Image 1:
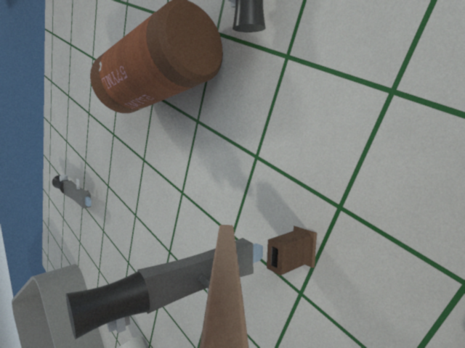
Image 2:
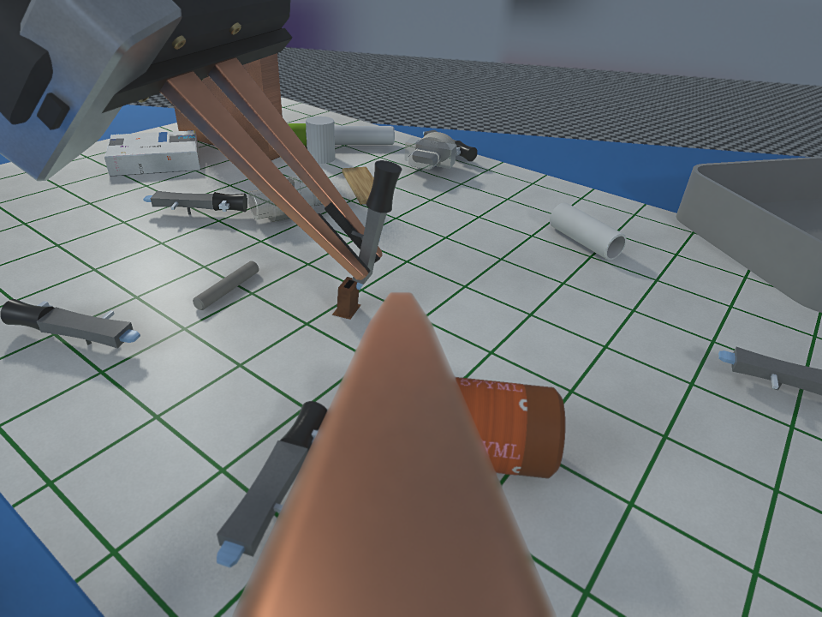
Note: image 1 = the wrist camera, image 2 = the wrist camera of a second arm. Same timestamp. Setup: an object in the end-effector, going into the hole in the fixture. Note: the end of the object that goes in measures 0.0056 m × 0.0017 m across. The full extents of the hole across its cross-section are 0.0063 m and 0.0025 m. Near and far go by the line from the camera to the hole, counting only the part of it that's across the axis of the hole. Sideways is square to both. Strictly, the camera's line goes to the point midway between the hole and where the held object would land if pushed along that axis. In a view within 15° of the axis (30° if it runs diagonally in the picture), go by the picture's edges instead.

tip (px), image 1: [261, 250]
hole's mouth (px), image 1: [274, 257]
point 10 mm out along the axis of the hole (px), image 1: [251, 266]
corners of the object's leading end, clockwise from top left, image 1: [260, 244], [263, 245], [263, 256], [260, 255]
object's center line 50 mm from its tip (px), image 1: [100, 306]
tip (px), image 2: [359, 287]
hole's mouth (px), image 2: [349, 284]
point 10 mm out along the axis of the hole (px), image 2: [350, 264]
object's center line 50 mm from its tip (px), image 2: [384, 182]
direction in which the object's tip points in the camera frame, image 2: [-0.24, 0.79, 0.57]
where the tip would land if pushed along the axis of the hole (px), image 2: [359, 287]
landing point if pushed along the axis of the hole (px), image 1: [262, 250]

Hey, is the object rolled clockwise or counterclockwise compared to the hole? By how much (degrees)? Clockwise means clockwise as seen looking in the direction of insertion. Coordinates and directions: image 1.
0 deg

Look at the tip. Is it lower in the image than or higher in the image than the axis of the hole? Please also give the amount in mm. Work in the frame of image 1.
higher, 3 mm

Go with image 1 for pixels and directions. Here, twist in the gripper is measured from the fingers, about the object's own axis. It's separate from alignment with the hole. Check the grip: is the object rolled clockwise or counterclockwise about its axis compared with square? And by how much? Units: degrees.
0 deg

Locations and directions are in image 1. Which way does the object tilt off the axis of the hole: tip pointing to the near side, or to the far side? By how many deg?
near side, 7 deg

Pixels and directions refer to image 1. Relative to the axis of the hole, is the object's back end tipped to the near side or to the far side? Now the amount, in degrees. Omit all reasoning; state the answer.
far side, 7 deg

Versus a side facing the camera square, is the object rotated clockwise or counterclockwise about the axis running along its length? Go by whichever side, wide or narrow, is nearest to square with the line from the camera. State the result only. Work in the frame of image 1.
clockwise

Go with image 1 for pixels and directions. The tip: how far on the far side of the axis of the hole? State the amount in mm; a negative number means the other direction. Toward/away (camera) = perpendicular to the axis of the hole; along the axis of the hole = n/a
4

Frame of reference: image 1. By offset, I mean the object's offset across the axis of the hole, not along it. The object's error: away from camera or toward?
Away from the camera.

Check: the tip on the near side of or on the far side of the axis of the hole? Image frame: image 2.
near side

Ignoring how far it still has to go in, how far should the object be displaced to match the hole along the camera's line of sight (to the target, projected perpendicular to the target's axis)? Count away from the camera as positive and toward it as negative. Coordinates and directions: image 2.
+2 mm
